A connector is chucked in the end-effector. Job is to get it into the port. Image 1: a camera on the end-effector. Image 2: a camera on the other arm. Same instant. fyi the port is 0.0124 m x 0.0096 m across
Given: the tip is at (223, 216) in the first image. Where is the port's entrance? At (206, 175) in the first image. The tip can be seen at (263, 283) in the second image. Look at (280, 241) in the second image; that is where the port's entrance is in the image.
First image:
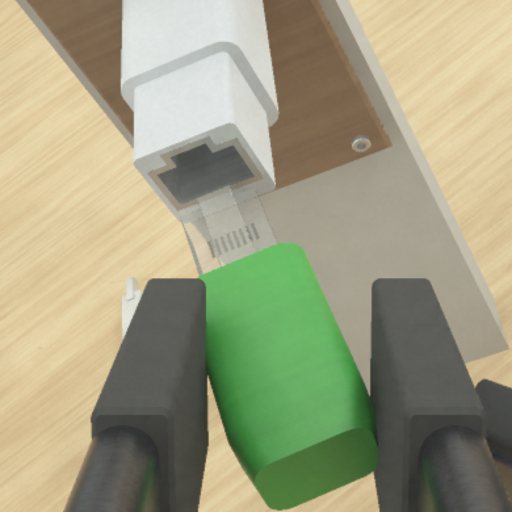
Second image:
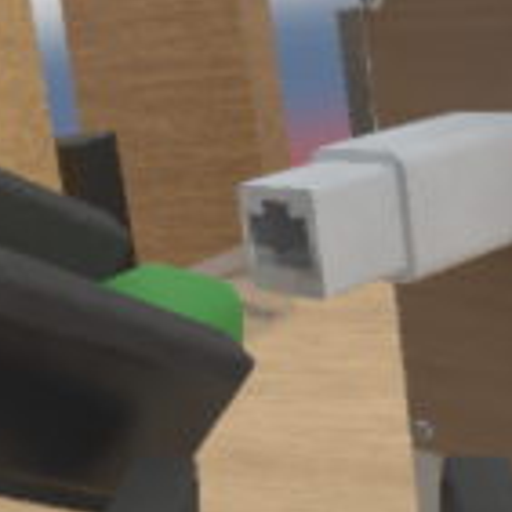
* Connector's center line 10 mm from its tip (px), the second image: (217, 304)
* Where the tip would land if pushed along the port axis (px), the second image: (285, 275)
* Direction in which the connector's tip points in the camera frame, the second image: [0.57, -0.30, 0.77]
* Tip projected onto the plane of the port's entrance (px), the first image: (221, 195)
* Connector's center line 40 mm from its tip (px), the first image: (306, 435)
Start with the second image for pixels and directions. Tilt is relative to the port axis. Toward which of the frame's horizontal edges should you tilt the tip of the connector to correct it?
Toward the bottom edge
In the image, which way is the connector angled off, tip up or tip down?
Tip up
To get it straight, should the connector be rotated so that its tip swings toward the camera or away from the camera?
Toward the camera
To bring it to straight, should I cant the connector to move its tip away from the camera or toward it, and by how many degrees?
Tip toward the camera, 12°
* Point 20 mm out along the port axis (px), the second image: (165, 279)
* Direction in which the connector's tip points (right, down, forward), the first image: [-0.29, -0.60, 0.74]
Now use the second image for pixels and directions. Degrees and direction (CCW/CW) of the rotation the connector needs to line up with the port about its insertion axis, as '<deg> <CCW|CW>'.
10 CCW
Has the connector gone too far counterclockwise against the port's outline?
No
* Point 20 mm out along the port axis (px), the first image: (213, 282)
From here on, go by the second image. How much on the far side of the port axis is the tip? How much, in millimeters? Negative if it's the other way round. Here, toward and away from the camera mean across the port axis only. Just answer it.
1.5
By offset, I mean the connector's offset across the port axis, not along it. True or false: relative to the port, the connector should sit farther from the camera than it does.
False
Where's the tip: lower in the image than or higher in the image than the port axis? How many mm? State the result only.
Lower, 4.8 mm
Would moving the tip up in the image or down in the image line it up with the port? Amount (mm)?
Up, 4.8 mm
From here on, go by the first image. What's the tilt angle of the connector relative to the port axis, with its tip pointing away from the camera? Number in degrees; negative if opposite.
5
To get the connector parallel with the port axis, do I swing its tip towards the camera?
Yes
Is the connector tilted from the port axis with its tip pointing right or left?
Left
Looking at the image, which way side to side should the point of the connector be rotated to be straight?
Right
